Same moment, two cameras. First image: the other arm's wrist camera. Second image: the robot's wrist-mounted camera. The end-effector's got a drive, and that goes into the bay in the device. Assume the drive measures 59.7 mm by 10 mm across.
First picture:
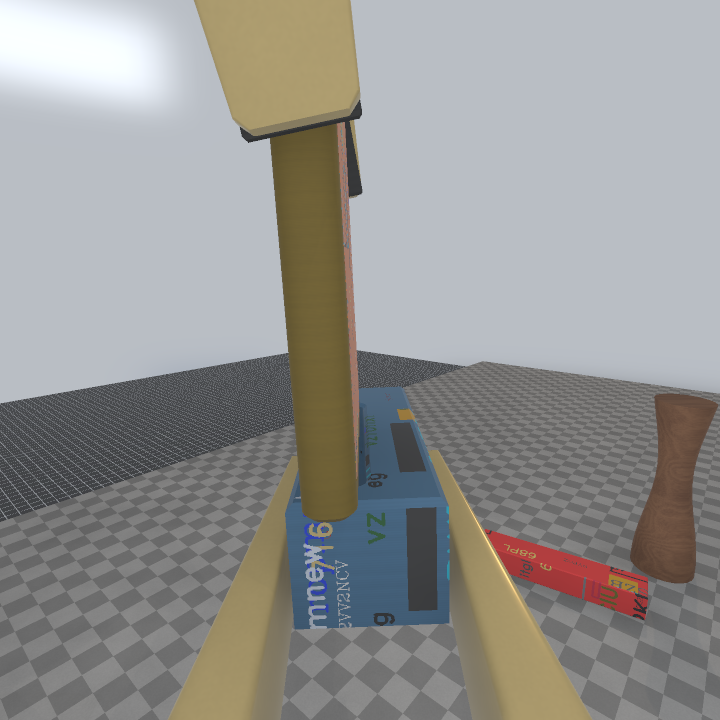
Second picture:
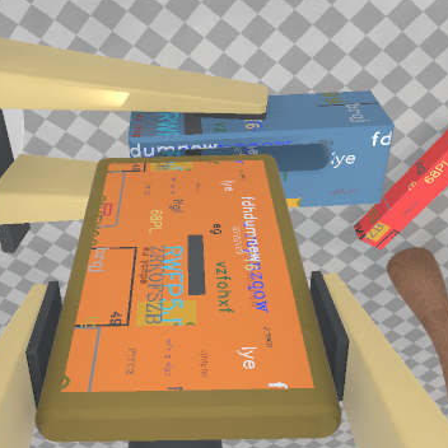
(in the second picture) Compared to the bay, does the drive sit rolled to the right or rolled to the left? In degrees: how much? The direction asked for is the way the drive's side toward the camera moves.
Right, 1 degree
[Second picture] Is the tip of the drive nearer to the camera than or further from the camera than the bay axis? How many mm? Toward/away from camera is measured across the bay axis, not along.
Nearer, 2.9 mm
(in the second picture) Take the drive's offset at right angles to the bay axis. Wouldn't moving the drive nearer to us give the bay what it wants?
No
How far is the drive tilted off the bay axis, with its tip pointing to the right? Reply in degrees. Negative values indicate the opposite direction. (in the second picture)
+1
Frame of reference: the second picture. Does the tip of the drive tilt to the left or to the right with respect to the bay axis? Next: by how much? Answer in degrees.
Right, 1 degree
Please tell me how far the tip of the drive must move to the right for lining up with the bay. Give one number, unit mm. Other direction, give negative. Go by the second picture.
+18.7
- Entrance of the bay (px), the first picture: [345, 434]
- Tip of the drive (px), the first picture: [338, 452]
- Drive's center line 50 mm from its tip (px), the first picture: [323, 233]
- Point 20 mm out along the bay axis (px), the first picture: [341, 364]
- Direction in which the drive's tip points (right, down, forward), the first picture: [0.05, 0.97, 0.22]
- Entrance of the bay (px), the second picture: [241, 162]
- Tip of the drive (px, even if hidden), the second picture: [186, 166]
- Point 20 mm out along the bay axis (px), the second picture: [248, 196]
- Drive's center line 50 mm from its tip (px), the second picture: [186, 269]
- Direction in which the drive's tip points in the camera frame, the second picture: [0.00, -0.54, 0.84]
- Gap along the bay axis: 2.8 mm
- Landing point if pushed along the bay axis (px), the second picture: [185, 162]
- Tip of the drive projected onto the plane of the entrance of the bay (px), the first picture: [338, 463]
